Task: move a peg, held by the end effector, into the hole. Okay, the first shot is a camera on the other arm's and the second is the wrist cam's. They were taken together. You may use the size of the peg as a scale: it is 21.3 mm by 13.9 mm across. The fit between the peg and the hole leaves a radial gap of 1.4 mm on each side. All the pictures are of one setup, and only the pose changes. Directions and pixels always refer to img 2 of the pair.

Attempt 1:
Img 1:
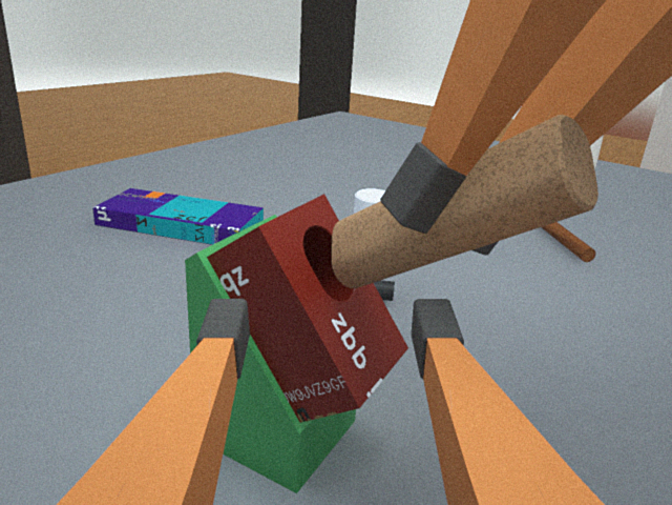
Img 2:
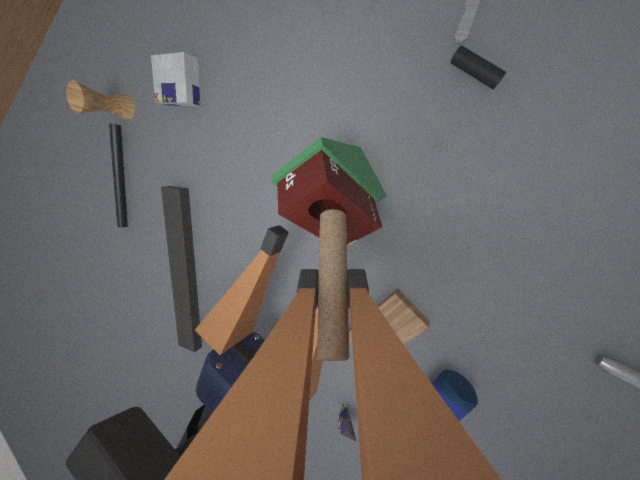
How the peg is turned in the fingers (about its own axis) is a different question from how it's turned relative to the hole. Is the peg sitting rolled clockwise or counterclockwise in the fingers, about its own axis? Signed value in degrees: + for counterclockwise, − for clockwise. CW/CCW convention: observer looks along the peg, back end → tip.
-2

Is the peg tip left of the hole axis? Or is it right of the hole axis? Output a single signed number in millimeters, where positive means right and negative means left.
2

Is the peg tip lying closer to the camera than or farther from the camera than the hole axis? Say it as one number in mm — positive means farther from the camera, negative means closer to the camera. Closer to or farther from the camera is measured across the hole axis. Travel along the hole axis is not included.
-1

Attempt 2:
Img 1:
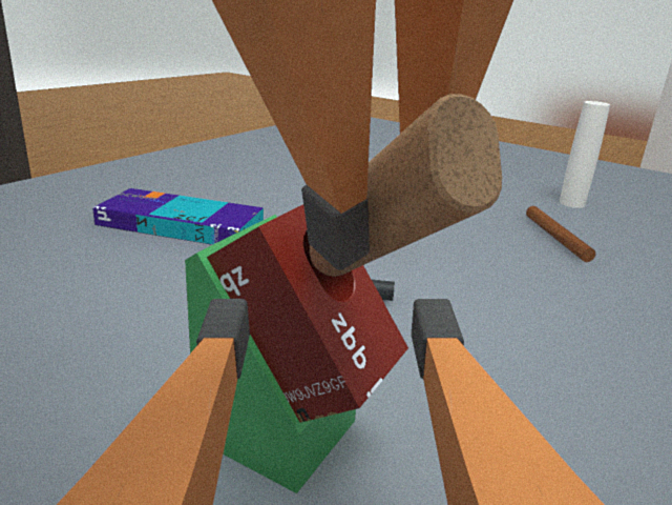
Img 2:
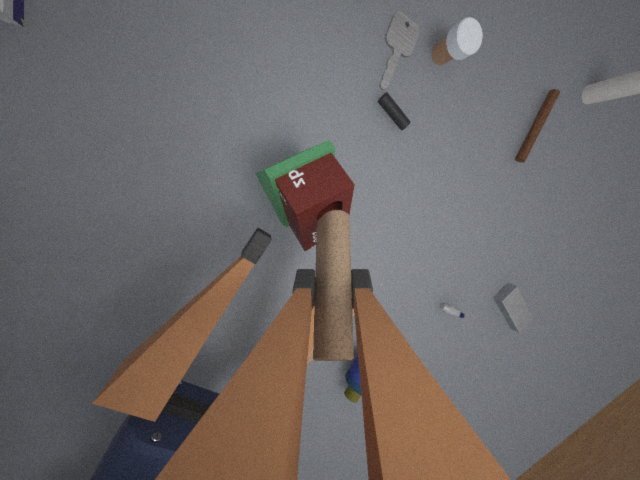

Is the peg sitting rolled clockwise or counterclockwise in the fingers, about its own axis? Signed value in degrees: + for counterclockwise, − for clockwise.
-32

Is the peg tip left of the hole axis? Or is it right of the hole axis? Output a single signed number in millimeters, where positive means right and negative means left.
0

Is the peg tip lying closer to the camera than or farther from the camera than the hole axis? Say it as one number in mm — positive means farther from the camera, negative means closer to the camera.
-6
